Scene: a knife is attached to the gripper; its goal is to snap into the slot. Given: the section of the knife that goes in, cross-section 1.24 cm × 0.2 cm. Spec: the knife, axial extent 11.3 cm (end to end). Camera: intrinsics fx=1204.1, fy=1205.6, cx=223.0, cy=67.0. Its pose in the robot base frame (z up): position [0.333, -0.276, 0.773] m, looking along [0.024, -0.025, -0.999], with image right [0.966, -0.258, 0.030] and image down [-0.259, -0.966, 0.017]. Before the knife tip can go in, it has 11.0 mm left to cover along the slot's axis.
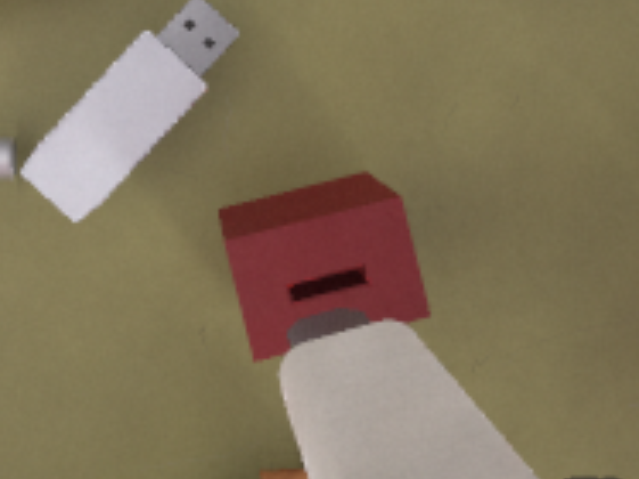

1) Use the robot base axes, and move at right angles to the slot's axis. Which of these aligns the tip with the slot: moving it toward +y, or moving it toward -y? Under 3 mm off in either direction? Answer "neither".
neither
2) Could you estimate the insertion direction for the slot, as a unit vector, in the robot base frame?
[0.00, 0.00, -1.00]
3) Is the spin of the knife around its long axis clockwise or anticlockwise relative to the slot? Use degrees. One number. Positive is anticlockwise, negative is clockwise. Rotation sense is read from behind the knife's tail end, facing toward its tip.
1
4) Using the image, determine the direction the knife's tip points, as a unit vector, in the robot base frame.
[-0.01, 0.01, -1.00]
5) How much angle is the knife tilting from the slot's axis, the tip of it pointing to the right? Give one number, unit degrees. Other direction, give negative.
-1
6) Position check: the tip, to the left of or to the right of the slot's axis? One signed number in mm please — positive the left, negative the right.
2.8
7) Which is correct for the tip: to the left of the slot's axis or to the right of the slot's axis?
left
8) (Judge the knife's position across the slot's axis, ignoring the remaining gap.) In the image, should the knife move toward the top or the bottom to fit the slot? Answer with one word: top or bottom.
top
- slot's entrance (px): (329, 284)
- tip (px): (319, 316)
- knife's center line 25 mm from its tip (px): (342, 356)
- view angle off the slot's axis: 13°
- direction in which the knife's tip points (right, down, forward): [-0.05, -0.02, 1.00]
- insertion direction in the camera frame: [-0.03, -0.02, 1.00]
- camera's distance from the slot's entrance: 21.0 cm
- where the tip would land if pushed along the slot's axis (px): (312, 301)
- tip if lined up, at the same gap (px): (336, 298)
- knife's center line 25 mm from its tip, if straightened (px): (339, 355)
